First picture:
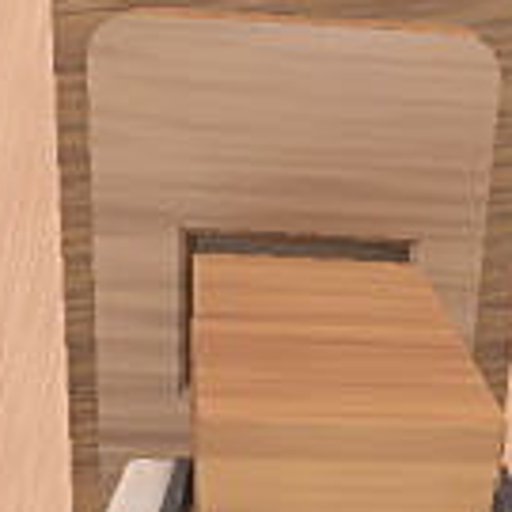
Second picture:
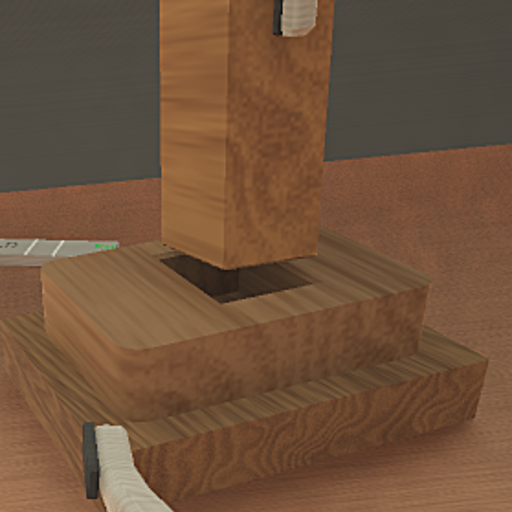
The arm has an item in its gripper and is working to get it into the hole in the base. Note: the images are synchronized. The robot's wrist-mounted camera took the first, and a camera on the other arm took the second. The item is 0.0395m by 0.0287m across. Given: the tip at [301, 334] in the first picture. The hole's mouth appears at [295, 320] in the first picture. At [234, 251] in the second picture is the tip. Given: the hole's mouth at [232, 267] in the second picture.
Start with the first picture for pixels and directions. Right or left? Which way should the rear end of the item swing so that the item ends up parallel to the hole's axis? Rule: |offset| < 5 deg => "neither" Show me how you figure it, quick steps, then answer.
Tip at [301, 334]
50 mm back along its center line: [331, 455]
If it were straight, that would be at [287, 441]
The difference has a component of 45.4 px right
At about 6.94 px/mm, that's 45.4 / 6.94 = 6.5 mm
Its rear end leans asin(6.5 / 50) = 7° that way, so its tip points left
Answer: left

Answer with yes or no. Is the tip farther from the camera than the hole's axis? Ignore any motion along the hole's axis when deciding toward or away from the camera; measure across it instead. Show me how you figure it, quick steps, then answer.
The first picture: tip at [301, 334], hole at [295, 320]
The second picture: tip at [234, 251], hole at [232, 267]
Let g be the gap along the axis, d the offset away from the first picture's camera, and s the offset to the right in the first picture
s ≈ 1.6 mm
In the first picture it looks 2.3 mm out along the axis: 0.3 g + 0.95 d - 0.01 s = 2.3
In the second picture it looks 4.9 mm out along the axis: 0.93 g + 0.16 d + 0.32 s = 4.9
Solving: g = 4.5 mm, d = 1.0 mm
Answer: yes

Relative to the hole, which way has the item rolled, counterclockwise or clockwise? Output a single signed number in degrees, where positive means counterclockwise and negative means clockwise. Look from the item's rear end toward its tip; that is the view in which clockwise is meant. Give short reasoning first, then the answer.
Across its tip, its midline runs from [196, 330] to [405, 338]
Matched to the hole, that would run from [196, 333] to [405, 335]
So it's rolled about 2° clockwise
Answer: -2

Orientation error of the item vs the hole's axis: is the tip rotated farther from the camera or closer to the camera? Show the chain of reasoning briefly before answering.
Tip at [301, 334]
50 mm back along its center line: [331, 455]
If it were straight, that would be at [287, 441]
The difference has a component of 9.6 px farther from the camera
At about 6.38 px/mm, that's 9.6 / 6.38 = 1.5 mm
Its rear end leans asin(1.5 / 50) = 2° that way, so its tip points closer to the camera
Answer: closer

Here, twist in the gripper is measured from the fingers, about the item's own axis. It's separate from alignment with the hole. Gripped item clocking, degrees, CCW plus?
-3°

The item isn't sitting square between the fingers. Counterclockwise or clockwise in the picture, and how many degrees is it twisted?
Clockwise, 3°
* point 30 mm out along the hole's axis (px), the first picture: [286, 374]
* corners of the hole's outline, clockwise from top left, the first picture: [185, 233], [411, 246], [399, 401], [185, 389]
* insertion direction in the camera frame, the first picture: [0.01, -0.41, 0.91]
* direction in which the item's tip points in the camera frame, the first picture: [-0.12, -0.45, 0.88]
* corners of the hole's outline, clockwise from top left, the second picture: [157, 255], [241, 239], [316, 281], [222, 301]
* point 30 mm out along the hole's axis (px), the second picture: [238, 164]
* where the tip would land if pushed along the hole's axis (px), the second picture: [233, 265]
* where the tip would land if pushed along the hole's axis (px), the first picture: [302, 326]

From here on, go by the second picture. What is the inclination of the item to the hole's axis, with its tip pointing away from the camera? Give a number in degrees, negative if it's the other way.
-8
